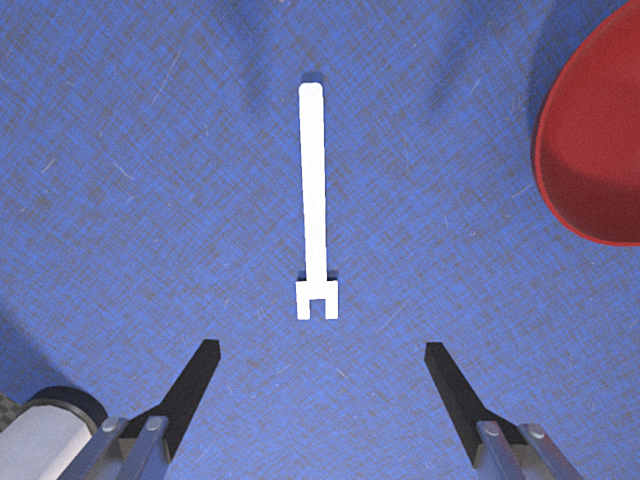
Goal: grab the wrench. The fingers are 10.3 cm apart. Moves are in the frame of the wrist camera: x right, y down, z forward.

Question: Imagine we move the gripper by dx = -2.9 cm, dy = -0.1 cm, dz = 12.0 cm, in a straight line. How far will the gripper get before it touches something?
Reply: All the way

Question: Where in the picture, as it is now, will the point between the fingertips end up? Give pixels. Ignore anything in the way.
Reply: (289, 300)

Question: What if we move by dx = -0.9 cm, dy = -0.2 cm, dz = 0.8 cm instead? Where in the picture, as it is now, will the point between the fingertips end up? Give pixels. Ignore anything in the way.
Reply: (305, 339)

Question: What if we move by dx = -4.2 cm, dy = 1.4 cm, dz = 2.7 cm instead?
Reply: (250, 356)
